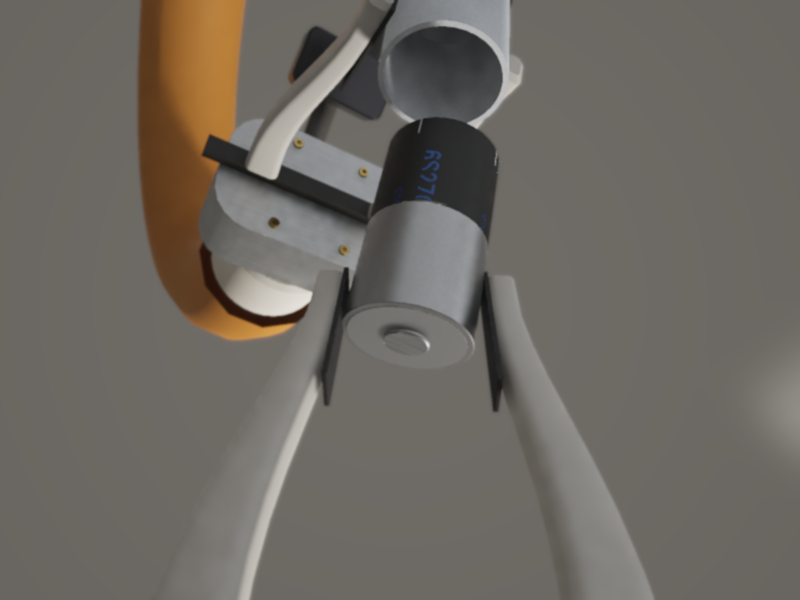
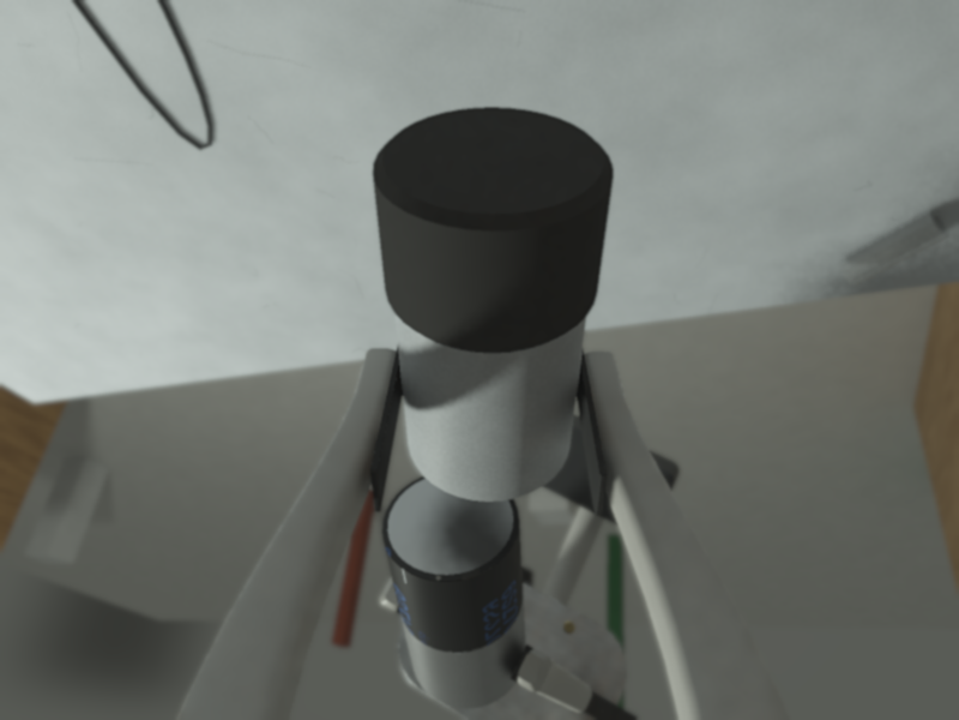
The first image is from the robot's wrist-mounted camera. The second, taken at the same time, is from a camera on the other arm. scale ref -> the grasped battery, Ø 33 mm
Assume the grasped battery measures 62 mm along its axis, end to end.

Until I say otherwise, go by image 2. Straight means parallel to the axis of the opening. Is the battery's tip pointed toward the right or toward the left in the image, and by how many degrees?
Toward the left, 4°
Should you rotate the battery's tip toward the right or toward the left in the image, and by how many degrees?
Toward the right, 4°
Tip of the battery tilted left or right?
Left
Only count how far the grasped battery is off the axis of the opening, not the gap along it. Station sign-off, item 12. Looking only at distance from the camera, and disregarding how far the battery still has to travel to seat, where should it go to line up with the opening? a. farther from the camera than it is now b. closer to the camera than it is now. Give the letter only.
a
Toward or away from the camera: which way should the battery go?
Away from the camera
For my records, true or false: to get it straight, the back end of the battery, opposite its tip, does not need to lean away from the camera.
False
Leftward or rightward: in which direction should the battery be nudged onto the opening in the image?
Rightward
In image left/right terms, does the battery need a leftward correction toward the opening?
No
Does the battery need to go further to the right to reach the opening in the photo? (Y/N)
Y
